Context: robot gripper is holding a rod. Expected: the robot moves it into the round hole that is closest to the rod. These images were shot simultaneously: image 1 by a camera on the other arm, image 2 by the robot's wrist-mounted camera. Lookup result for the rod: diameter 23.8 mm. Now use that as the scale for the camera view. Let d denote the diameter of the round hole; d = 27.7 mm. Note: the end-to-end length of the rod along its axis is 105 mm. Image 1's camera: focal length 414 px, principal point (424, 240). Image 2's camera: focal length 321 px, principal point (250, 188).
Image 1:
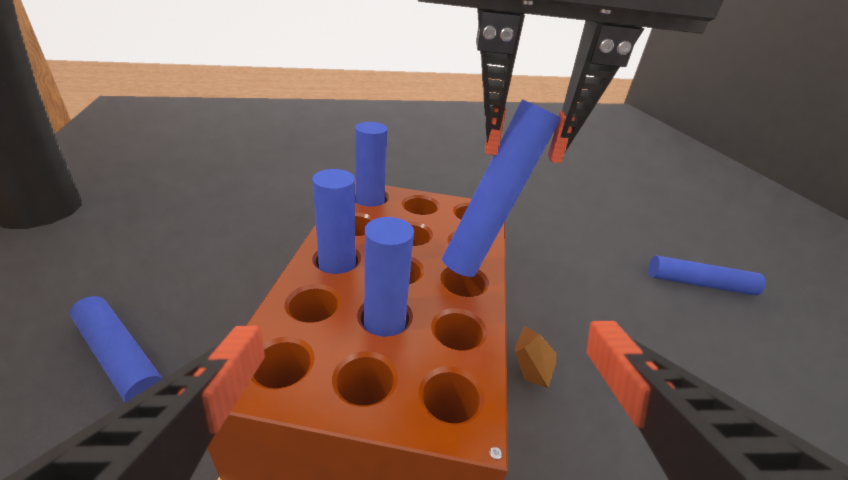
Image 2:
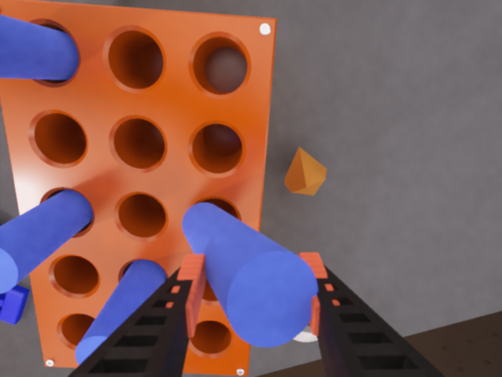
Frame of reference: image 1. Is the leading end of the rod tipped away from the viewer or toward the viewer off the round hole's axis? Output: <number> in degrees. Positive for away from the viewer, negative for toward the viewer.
-15.4
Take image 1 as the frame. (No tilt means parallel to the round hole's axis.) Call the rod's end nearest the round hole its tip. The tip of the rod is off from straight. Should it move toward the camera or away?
away
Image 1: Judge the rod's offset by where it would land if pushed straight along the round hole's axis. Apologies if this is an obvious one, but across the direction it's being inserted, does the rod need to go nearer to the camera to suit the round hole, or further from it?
nearer
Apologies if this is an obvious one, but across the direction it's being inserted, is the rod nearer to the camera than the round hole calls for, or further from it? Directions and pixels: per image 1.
further
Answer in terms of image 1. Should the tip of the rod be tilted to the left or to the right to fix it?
The tip should be tilted to the right.
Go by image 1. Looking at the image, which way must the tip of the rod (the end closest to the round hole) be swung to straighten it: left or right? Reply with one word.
right
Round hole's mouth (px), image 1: (464, 279)
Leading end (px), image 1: (459, 265)
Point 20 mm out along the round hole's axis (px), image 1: (469, 255)
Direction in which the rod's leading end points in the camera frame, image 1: [-0.40, 0.84, 0.36]
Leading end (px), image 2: (203, 223)
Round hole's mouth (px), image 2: (214, 222)
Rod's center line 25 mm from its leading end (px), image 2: (212, 233)
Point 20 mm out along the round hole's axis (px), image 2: (210, 237)
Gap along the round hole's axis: 8.8 mm
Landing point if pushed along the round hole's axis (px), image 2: (205, 217)
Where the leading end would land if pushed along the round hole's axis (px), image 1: (457, 276)
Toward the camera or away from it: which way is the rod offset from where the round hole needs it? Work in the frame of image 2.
Toward
